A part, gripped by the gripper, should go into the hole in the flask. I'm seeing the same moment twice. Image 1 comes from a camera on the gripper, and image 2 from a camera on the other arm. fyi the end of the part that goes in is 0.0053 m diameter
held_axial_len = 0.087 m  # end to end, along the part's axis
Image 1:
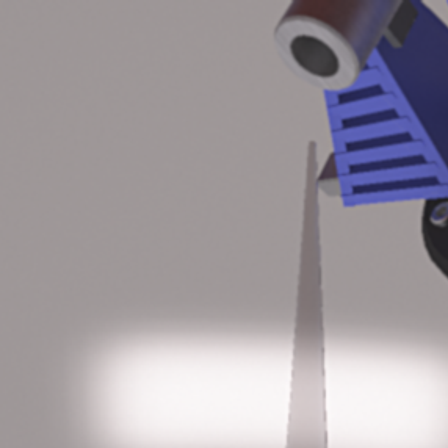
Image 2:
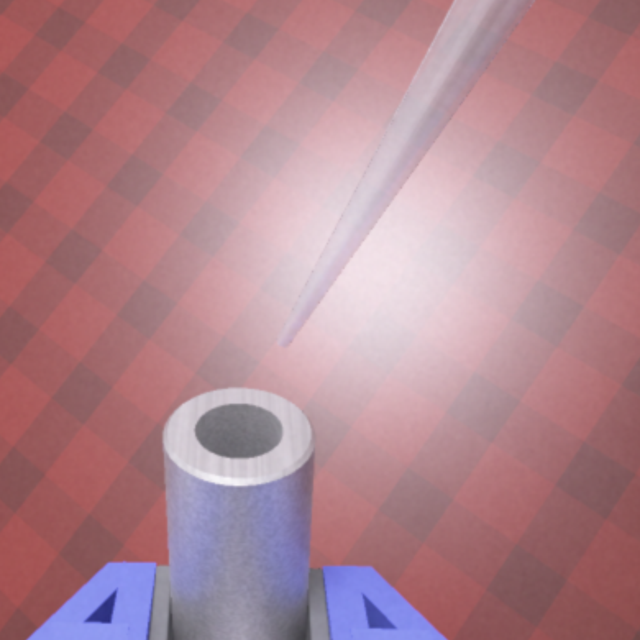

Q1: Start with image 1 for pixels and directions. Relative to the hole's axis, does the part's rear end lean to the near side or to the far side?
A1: Near side

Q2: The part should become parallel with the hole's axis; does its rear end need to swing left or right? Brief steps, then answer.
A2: Tip at (312, 143)
30 mm back along its center line: (308, 343)
If it were straight, that would be at (206, 324)
The difference has a component of 94.3 px right
At about 7.93 px/mm, that's 94.3 / 7.93 = 11.9 mm
Its rear end leans asin(11.9 / 30) = 23° that way, so its tip points left
So: Left

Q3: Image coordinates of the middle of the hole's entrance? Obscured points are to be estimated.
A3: (314, 56)

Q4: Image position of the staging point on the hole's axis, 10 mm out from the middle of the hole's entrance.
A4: (282, 110)

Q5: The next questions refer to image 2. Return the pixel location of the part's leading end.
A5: (282, 342)

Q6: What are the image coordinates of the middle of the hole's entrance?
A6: (238, 429)

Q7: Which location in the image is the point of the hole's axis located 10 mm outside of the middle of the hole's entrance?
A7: (238, 332)

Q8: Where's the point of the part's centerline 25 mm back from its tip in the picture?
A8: (451, 68)

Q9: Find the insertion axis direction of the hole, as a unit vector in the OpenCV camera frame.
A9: [0.02, 0.89, 0.45]

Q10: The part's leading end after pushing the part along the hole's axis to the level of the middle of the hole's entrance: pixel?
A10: (279, 466)

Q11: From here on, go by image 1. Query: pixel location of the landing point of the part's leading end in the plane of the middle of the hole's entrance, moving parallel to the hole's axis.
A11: (350, 76)

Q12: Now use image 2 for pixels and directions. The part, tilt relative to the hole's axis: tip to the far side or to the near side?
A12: Far side

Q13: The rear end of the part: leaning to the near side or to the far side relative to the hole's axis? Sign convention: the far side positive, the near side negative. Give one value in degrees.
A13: -15
